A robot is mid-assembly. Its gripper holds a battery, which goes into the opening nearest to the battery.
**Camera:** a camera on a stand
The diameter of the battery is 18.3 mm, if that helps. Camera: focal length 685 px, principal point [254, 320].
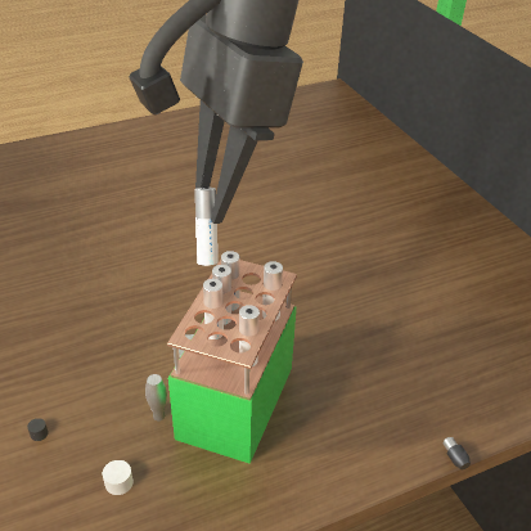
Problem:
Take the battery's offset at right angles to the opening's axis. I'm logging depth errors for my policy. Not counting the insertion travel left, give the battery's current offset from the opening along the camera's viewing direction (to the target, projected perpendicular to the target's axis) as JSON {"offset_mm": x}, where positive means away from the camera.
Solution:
{"offset_mm": 2.9}
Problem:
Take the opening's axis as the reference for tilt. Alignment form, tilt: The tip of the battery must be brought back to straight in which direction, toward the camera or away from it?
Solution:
The tip must be brought back 25° away from the camera.
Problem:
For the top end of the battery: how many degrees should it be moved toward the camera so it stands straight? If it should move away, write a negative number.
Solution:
+25°
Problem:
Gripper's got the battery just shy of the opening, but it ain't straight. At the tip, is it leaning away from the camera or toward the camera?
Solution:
Toward
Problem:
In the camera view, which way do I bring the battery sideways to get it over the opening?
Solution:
To the left
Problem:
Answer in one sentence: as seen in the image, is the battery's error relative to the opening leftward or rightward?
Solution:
Its error is rightward.
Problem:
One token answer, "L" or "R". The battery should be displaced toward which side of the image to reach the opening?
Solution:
L
